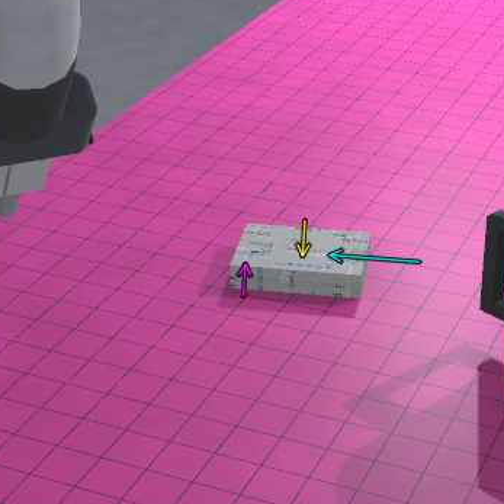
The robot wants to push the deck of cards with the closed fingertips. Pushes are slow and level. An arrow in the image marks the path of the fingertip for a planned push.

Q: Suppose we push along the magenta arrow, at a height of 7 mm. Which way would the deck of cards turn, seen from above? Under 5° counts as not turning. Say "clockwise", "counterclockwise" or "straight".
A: clockwise

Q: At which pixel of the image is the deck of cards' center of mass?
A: [302, 259]

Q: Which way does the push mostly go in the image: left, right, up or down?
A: up

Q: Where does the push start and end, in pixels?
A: From [243, 296] to [245, 263]
